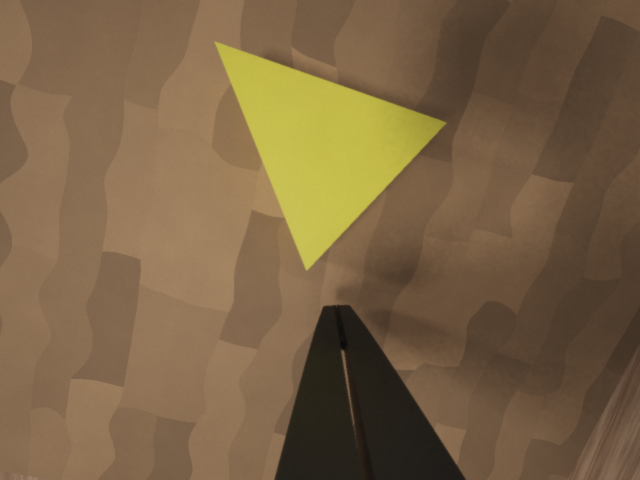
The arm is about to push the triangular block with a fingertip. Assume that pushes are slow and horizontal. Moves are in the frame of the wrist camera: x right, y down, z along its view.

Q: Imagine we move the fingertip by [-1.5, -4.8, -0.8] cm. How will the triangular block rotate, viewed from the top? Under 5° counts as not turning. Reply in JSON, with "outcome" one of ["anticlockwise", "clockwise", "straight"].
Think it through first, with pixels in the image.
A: The push goes from [336, 308] to [300, 195].
In the image, it goes mostly up.
The center of mass is at [323, 157].
The push's line passes left of the center of mass.
Pushing up, left of the center of mass, turns it clockwise.
Answer: {"outcome": "clockwise"}

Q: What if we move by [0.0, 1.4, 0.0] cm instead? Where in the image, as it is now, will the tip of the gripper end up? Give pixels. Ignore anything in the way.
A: [336, 339]

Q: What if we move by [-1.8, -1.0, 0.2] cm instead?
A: [294, 285]
